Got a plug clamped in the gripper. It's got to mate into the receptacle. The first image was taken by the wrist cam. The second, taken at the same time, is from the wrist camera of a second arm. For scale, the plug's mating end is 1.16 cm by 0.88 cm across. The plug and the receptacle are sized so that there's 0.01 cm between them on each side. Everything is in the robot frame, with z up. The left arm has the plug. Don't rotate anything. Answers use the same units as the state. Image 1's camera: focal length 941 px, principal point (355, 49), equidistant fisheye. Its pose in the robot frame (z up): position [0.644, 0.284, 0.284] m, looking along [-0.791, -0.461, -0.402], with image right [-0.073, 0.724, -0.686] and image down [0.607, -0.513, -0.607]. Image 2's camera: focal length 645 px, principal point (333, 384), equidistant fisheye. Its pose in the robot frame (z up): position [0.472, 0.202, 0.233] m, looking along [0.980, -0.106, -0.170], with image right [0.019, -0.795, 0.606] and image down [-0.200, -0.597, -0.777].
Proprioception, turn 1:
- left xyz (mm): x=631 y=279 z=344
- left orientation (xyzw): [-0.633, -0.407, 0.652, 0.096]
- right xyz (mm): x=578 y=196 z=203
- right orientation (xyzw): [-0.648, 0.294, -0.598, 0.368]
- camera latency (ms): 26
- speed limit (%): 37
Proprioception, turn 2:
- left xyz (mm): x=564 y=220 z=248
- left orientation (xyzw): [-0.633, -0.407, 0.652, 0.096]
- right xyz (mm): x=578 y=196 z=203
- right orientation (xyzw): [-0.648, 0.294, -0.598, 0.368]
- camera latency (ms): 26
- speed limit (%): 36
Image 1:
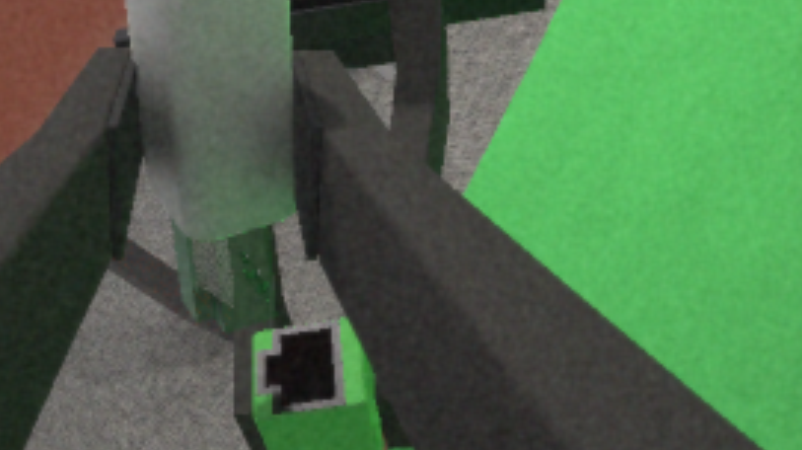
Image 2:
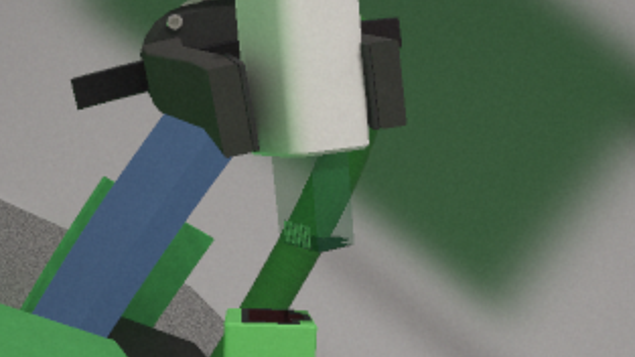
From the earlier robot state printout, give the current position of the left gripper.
x=564 y=220 z=248

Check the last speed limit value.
36%

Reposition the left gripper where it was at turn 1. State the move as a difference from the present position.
x=67 y=59 z=96
